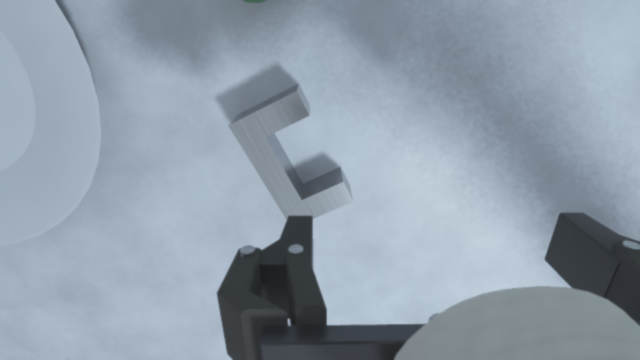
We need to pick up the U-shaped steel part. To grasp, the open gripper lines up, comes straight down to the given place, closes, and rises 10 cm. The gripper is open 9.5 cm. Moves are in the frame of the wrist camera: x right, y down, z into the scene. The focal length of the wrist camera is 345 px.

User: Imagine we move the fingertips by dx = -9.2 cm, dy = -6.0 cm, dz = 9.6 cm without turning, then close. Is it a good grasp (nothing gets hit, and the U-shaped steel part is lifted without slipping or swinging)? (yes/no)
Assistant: yes
